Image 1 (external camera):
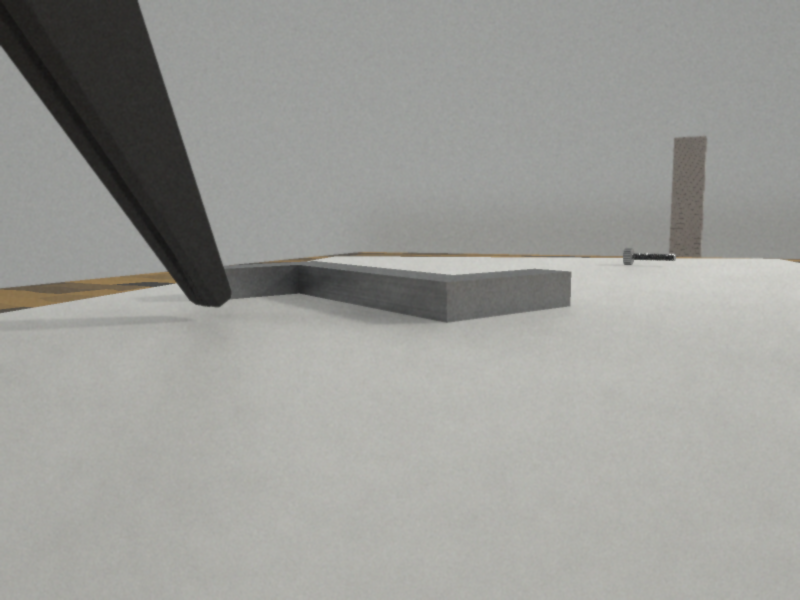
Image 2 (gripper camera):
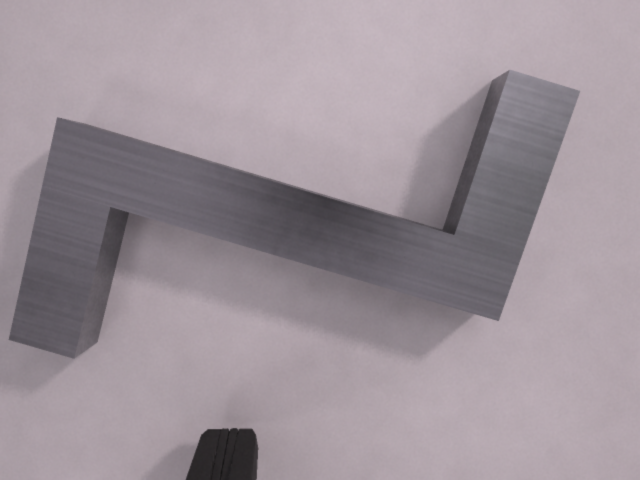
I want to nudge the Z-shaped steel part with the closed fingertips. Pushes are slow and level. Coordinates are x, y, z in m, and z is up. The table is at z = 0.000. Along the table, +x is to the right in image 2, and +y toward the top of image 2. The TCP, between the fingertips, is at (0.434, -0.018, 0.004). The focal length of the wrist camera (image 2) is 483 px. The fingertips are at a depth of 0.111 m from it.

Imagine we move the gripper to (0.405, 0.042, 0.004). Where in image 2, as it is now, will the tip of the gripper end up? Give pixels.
(88, 171)

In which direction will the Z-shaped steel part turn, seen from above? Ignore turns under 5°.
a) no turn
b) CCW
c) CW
c
